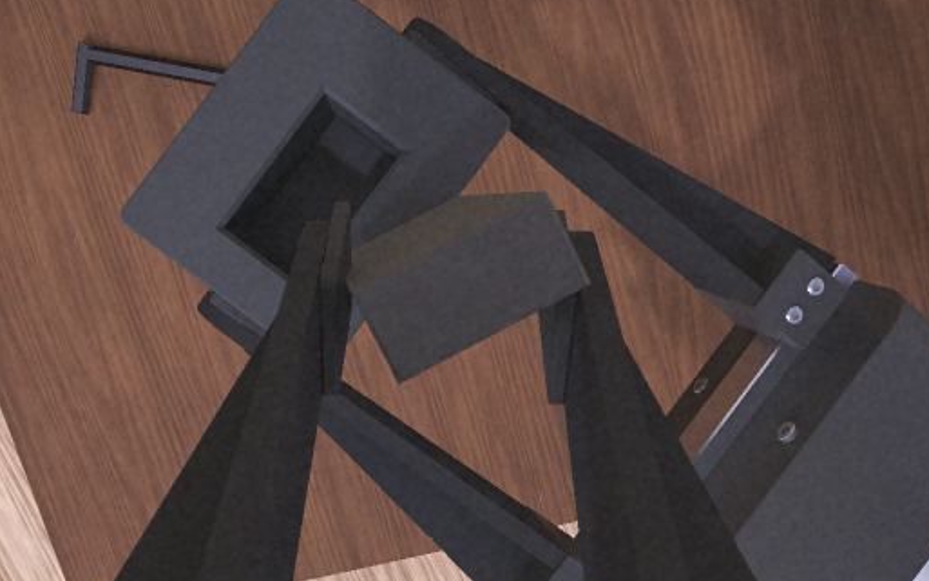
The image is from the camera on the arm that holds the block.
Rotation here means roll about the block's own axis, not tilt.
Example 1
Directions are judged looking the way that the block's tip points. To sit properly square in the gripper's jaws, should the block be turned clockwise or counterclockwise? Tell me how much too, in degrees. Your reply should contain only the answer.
Clockwise, 29°
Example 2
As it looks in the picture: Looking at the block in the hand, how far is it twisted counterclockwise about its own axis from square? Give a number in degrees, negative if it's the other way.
29
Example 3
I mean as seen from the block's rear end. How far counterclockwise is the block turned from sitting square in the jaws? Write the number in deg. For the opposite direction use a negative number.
29
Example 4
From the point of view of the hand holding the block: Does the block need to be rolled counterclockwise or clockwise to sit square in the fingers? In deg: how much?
Clockwise, 29°
